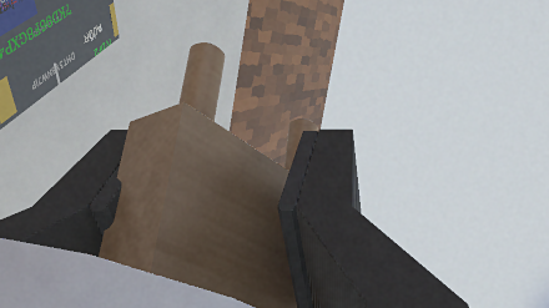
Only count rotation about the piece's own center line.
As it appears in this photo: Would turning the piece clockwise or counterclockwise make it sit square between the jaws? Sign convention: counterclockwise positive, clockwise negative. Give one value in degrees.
-27
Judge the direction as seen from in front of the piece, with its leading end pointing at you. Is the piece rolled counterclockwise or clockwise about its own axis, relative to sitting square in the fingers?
Clockwise
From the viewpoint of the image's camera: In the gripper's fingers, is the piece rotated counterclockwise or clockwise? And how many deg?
27 degrees counterclockwise
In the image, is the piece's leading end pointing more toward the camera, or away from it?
Away
